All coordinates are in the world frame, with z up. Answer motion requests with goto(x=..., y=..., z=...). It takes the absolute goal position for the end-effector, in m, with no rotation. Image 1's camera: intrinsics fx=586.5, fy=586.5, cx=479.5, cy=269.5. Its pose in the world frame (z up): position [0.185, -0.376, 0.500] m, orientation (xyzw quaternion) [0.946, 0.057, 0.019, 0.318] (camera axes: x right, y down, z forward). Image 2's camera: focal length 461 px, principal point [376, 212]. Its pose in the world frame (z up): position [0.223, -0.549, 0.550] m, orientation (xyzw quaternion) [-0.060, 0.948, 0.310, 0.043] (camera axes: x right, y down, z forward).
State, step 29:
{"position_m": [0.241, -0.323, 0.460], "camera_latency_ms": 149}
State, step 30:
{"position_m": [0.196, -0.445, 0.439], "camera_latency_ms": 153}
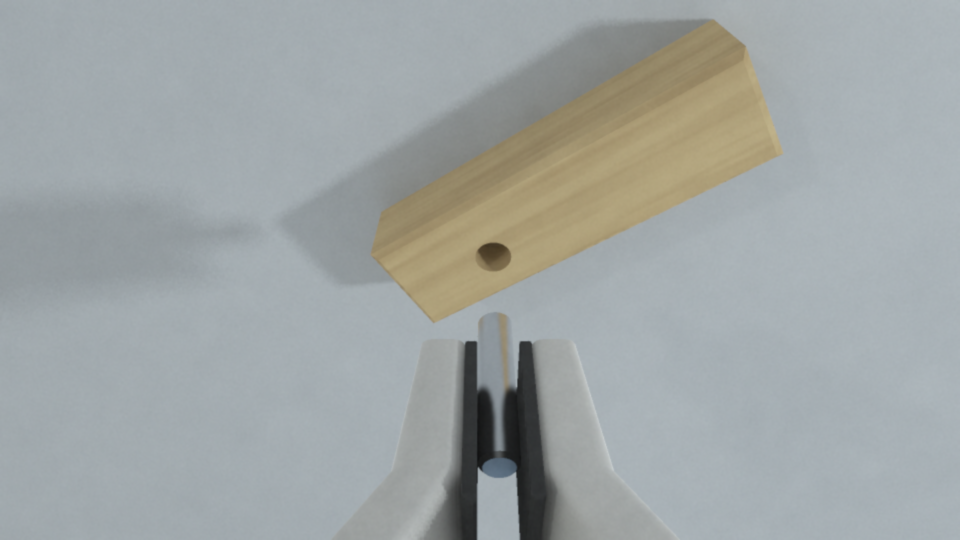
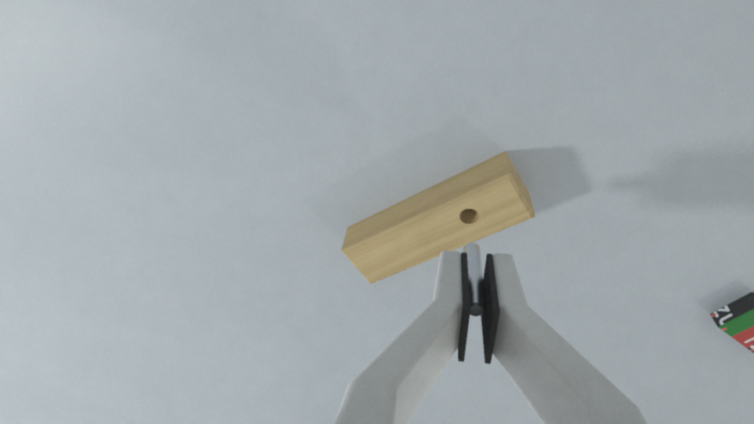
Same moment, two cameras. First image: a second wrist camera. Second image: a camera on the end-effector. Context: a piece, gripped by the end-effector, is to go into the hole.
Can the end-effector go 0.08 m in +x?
goto(x=0.276, y=-0.445, z=0.439)
